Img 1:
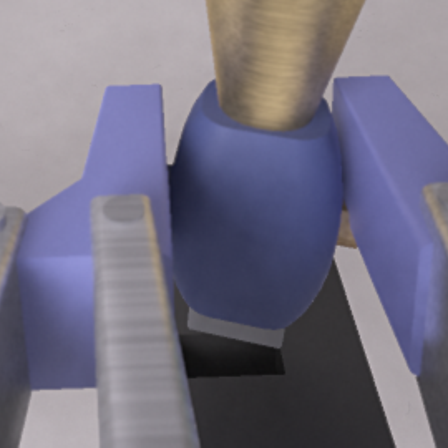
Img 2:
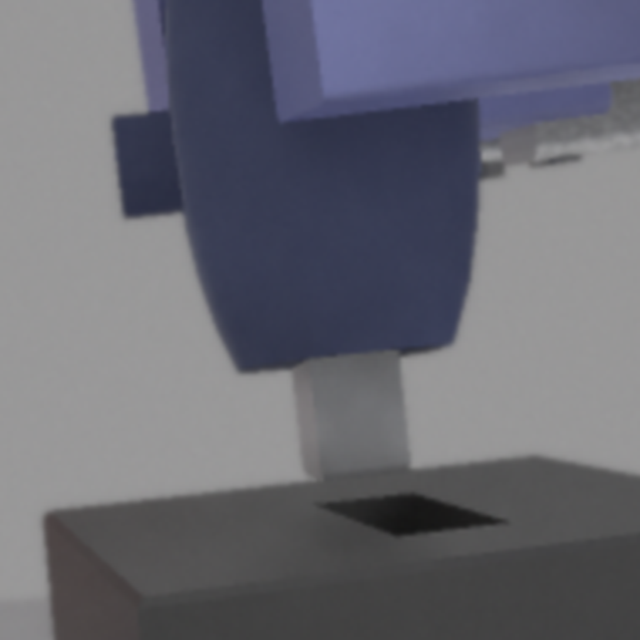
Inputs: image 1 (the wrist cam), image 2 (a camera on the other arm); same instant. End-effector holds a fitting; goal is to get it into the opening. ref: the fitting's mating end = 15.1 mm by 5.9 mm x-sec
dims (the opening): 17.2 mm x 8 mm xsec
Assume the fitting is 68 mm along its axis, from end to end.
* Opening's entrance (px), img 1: (227,354)
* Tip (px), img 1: (235,324)
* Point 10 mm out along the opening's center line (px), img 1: (227,307)
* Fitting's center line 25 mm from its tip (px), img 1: (252,200)
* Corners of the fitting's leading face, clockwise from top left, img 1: (194,302), (280,320), (278,348), (189,328)
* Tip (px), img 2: (353,473)
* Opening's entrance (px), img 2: (405,512)
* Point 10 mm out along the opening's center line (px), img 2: (396,368)
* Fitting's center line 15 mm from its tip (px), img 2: (330,258)
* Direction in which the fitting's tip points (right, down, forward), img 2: [0.11, 0.99, 0.03]
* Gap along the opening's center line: 2.9 mm
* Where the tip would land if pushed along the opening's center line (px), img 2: (356,514)
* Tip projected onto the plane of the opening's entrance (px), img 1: (235,337)
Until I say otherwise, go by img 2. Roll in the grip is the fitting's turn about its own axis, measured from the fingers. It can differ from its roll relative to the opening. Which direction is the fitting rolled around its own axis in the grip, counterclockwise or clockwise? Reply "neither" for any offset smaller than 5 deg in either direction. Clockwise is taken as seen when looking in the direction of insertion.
Clockwise
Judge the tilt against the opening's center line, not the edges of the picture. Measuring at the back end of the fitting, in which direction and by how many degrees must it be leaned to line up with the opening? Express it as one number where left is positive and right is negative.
-2°
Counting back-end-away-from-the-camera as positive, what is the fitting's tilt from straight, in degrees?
5 degrees
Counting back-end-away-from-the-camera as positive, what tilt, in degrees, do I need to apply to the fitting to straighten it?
-5 degrees
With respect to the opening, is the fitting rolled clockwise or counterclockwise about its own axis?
Clockwise
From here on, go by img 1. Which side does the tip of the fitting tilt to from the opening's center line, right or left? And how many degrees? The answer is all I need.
6 deg left
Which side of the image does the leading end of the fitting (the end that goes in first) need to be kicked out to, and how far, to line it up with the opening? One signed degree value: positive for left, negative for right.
-6°
